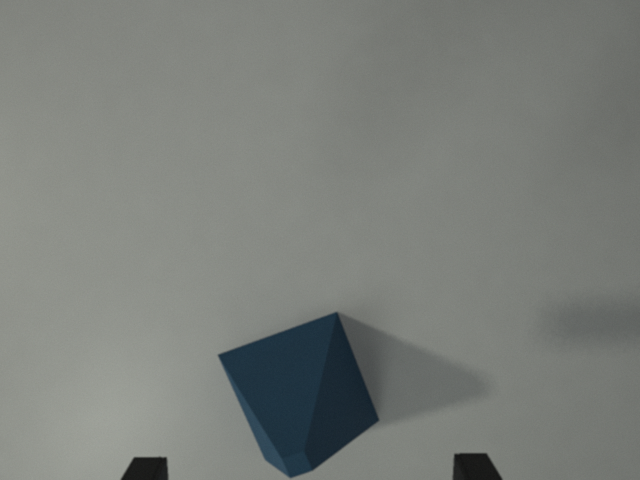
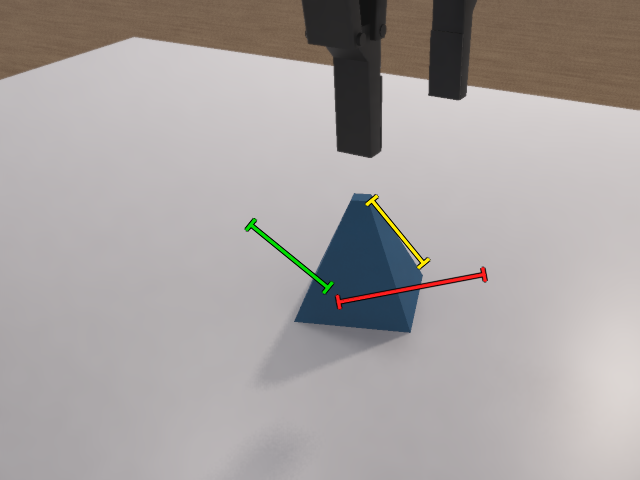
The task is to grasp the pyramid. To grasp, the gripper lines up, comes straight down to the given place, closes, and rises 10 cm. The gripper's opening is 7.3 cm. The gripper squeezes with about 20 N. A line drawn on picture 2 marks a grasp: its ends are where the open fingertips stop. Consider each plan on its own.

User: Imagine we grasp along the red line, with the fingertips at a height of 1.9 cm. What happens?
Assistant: It slips out as the fingers close.

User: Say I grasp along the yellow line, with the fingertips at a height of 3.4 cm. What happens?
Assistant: It slips out as the fingers close.
